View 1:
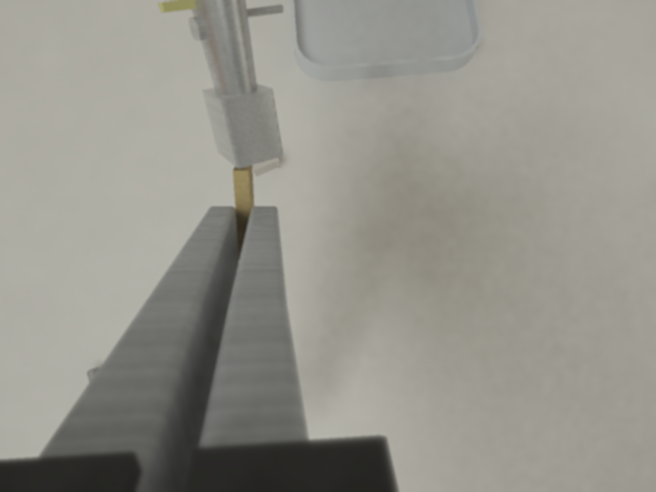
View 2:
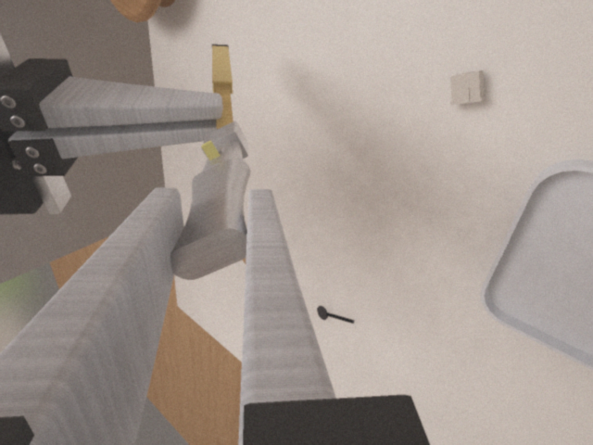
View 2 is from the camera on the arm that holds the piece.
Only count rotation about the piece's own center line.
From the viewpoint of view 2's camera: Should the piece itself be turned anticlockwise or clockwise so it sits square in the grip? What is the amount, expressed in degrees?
Clockwise, 27.6°
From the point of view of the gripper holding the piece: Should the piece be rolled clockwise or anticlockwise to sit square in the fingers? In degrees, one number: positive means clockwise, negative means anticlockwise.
27.6
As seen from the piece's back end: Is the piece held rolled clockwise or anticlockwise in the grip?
Anticlockwise
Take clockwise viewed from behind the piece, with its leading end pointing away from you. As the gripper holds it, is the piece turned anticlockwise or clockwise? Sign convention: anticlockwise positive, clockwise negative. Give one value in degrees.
27.6
